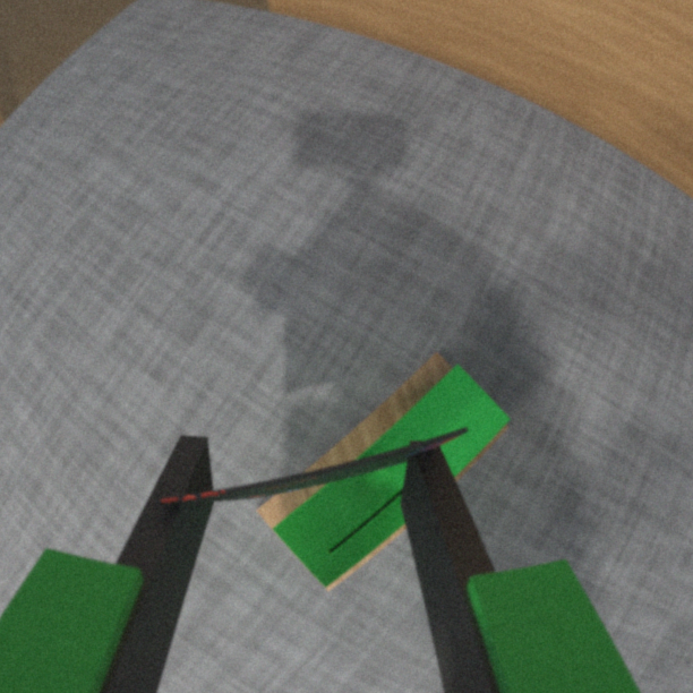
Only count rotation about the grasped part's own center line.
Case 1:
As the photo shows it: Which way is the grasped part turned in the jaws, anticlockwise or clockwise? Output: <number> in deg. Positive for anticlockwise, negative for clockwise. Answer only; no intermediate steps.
+14

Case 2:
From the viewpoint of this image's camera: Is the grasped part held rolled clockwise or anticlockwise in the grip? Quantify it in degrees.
Anticlockwise, 14°
